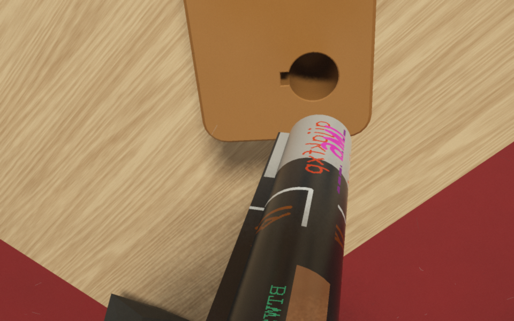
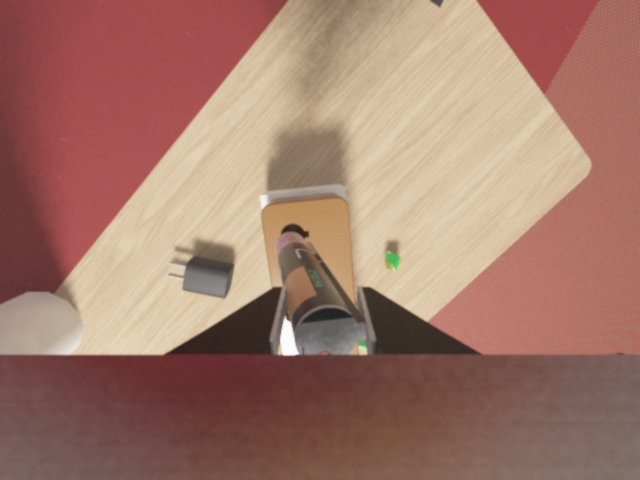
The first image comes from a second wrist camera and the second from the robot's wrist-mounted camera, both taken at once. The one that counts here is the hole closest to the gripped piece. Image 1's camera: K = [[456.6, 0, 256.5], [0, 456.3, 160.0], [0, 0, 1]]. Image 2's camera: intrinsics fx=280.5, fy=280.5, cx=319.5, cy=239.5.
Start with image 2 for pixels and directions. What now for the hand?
Swing the gripped piece's rear end 8.2° left, pivoting on its tip. Turn it 5.4° counterclockwise, as seen from its rear end. Shift the gripped piece 4 mm down in the image. Then guide it straight in.
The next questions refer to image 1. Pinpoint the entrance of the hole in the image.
(313, 77)
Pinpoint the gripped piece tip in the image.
(319, 143)
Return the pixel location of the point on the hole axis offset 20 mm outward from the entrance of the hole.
(315, 98)
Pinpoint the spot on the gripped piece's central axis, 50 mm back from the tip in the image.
(295, 263)
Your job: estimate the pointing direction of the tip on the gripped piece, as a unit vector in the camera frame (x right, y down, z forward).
[0.21, -0.49, 0.84]
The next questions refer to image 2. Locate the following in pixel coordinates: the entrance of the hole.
(292, 235)
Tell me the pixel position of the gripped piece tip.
(290, 246)
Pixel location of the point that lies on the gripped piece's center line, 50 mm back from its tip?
(303, 278)
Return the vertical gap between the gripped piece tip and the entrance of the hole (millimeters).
44 mm
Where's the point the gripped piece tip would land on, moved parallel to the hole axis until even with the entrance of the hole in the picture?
(292, 230)
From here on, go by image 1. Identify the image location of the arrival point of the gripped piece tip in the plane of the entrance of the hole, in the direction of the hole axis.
(313, 88)
